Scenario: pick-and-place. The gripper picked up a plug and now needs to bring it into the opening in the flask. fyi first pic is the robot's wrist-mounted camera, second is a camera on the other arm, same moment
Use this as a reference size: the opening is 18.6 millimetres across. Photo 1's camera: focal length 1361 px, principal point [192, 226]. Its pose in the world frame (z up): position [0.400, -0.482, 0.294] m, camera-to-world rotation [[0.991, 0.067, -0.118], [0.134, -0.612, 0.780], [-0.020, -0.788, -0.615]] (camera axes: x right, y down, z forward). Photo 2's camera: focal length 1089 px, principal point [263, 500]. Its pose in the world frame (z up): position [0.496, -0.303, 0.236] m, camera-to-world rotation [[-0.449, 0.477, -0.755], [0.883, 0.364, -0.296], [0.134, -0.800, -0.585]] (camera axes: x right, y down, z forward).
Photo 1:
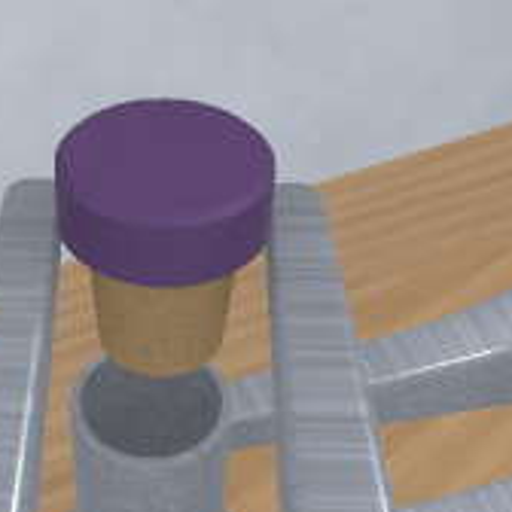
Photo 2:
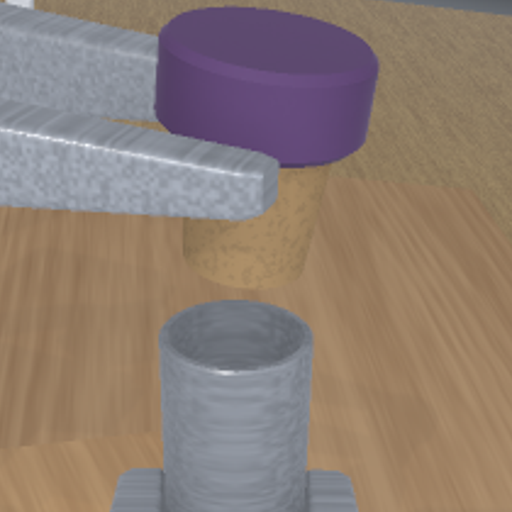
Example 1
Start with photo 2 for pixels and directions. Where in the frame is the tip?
[243, 259]
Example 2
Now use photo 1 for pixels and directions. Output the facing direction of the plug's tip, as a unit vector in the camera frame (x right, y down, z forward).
[-0.03, 0.79, 0.61]
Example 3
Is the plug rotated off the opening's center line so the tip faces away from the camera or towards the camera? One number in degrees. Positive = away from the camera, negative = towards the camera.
-6
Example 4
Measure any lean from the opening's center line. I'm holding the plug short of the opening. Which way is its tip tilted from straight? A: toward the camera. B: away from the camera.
A
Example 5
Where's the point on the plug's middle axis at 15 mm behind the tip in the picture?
[163, 239]
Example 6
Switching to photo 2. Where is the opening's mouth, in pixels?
[236, 333]
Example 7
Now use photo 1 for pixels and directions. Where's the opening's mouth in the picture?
[151, 400]
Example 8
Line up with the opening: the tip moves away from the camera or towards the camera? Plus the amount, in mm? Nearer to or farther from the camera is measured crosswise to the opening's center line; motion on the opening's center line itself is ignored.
1 mm towards
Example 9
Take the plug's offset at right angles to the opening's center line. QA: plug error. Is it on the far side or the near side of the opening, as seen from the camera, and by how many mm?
Far side, 1 mm
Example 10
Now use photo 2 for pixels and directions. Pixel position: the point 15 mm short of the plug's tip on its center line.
[257, 145]
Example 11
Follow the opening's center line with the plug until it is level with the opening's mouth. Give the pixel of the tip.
[242, 339]
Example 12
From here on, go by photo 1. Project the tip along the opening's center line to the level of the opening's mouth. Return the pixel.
[160, 392]
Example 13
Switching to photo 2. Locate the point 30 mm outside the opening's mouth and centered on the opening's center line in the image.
[238, 109]
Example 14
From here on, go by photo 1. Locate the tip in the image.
[161, 333]
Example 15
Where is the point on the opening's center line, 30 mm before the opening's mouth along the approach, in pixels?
[152, 234]
